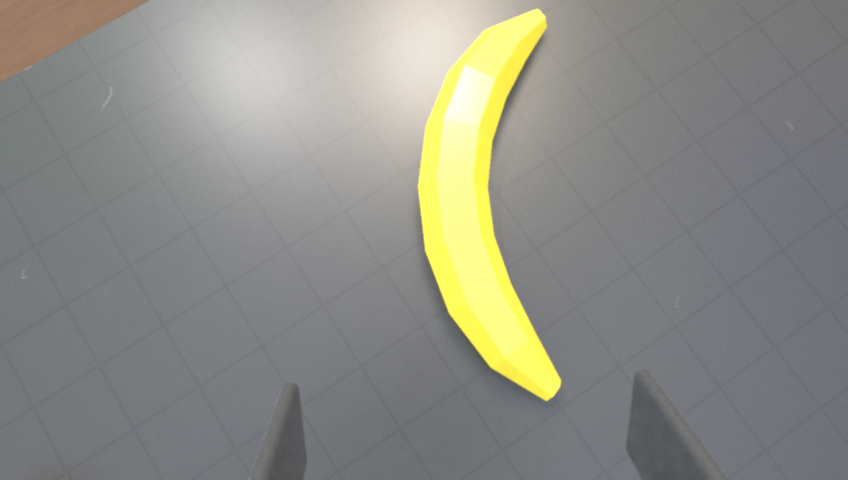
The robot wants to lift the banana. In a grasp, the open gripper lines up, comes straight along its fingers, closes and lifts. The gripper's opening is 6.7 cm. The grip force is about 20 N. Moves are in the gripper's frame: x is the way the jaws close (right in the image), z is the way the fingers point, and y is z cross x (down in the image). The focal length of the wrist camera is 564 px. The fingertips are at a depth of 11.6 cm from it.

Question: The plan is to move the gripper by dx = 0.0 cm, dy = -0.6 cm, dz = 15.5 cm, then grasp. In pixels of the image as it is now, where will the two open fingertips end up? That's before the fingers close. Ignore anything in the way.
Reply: (361, 197) and (506, 192)

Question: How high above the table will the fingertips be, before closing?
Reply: 1.6 cm

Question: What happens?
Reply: It's held firmly, and lifts cleanly.

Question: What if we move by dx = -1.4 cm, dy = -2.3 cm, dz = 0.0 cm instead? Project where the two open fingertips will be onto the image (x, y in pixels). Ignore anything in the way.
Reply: (220, 323) and (570, 311)

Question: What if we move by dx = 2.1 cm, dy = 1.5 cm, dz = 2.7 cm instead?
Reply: (407, 403) and (663, 393)

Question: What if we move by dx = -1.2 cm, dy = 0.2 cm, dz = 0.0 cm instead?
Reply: (247, 435) and (571, 422)
